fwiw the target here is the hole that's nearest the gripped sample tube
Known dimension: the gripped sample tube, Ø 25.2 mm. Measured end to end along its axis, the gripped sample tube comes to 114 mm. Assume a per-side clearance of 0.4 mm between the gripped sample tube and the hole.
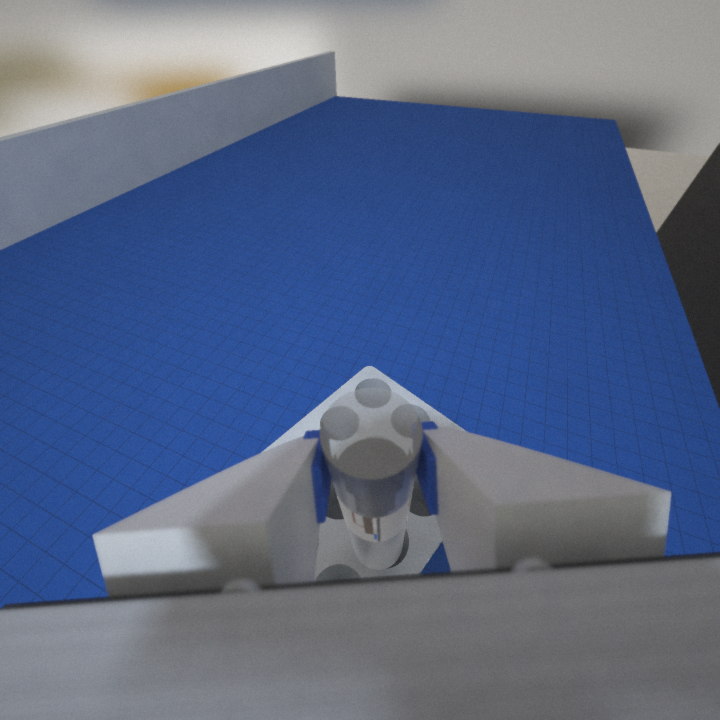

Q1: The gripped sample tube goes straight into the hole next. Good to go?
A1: No. Tilt the gripped sample tube's tail end 3° right, pivoting on its tip. Move the gripped sample tube 3.3 mm right and 1.3 mm up in the image. Then guide it straight in.
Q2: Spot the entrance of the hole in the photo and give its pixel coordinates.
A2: (383, 539)
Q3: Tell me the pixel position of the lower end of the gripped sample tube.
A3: (377, 541)
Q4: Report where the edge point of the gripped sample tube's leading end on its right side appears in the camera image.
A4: (400, 540)
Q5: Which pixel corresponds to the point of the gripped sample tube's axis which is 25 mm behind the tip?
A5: (376, 527)
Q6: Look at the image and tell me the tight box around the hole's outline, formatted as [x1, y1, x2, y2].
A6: [358, 512, 409, 568]
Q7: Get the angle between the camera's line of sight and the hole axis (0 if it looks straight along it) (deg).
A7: 13°
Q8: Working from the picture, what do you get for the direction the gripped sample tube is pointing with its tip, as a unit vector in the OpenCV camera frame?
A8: [0.06, 0.66, 0.75]
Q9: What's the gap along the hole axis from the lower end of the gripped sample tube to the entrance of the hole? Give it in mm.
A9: Unclear from nearly end-on: roughly 0 to 16 mm. A side view would help.
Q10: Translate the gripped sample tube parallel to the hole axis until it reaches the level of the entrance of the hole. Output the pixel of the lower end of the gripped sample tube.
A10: (377, 542)
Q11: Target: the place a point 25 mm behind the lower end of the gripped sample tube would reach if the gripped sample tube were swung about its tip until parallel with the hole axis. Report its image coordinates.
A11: (379, 527)
